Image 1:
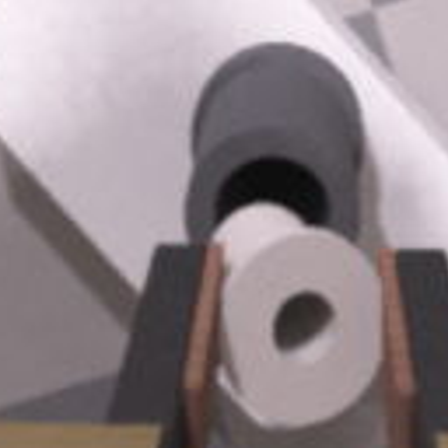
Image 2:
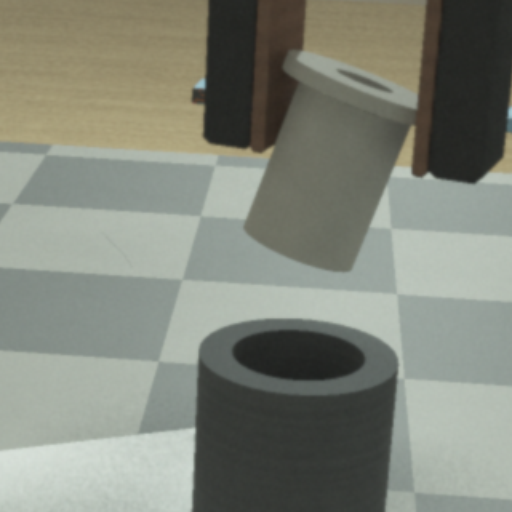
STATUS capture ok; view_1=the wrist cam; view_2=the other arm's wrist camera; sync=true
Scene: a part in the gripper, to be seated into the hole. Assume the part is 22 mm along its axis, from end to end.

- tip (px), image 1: [260, 264]
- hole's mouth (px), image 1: [272, 215]
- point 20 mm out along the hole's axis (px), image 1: [267, 288]
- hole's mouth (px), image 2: [298, 354]
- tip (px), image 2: [298, 246]
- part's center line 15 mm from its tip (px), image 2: [342, 136]
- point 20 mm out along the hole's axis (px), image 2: [308, 205]
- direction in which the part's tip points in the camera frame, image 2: [-0.35, 0.89, 0.28]
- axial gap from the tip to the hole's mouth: 14.4 mm
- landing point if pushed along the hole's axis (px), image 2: [291, 352]
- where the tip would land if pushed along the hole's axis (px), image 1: [264, 214]
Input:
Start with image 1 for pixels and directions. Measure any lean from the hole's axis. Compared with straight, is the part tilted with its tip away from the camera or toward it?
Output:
It's tilted with its tip away from the camera.
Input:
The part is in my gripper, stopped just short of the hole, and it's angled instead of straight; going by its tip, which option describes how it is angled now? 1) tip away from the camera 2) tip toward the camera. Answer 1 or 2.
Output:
1
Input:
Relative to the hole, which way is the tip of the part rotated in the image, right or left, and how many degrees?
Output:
Left, 15 degrees
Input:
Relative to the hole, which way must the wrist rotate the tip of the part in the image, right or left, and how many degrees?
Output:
Right, 15 degrees
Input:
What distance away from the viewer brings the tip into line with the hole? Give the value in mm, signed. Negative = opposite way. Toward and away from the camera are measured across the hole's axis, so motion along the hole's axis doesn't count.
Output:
+0.1
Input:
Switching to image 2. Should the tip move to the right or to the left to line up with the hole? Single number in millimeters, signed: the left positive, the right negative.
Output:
-1.0
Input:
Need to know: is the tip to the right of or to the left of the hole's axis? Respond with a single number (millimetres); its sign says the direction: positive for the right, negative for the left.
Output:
-1.0
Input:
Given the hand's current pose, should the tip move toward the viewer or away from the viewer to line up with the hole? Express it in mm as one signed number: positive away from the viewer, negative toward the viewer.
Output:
-0.5
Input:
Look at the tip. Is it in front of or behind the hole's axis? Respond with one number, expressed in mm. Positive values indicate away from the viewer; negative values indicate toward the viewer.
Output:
+0.5
